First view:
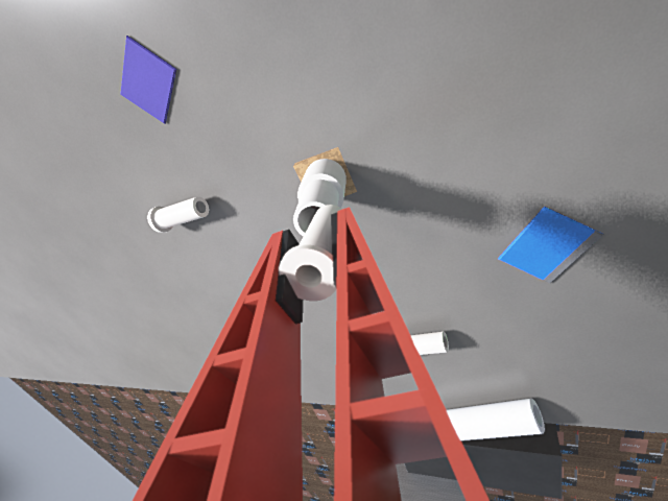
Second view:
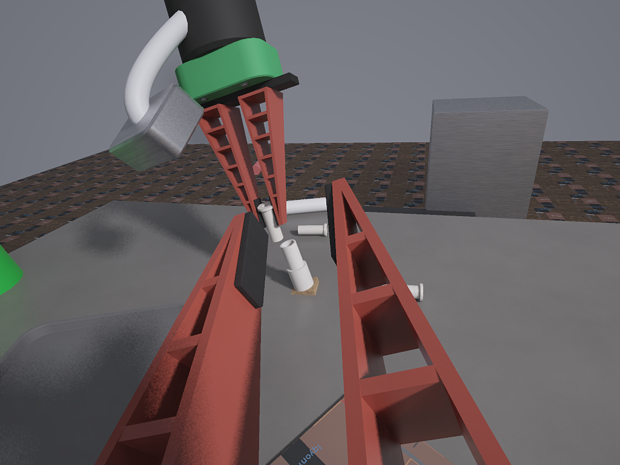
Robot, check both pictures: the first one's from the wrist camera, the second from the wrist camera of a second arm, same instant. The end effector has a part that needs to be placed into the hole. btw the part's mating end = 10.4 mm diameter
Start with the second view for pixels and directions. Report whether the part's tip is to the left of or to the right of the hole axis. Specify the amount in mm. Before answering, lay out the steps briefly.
Tip at [277, 238], hole at [287, 243]
Gap along the axis ≈ 6.4 mm
Pushed straight in, it lands at [279, 245]
Its miss has a component of 8.1 px left
Scale that way ≈ 1.21 px/mm
Offset = 8.1 / 1.21 = 6.7 mm
Answer: Left, 6.7 mm
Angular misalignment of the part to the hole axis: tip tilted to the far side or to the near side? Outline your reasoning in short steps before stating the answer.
If it were straight, the part would be seen about 68° from end-on
It's seen about 64° from end-on
Its back end leans 68 - 64 = 4° to the near side, so its tip points to the far side
Answer: Far side
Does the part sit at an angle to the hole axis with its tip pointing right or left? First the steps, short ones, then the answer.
Tip at [277, 238]
30 mm back along its center line: [266, 206]
If it were straight, that would be at [264, 206]
The difference has a component of 2.0 px right
At about 1.27 px/mm, that's 2.0 / 1.27 = 1.6 mm
Its back end leans asin(1.6 / 30) = 3° that way, so its tip points left
Answer: Left
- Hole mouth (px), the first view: [314, 221]
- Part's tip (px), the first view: [331, 220]
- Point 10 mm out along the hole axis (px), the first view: [310, 235]
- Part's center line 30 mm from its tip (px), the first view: [309, 273]
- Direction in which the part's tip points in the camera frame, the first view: [0.17, -0.49, 0.86]
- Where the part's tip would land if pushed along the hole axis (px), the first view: [333, 212]
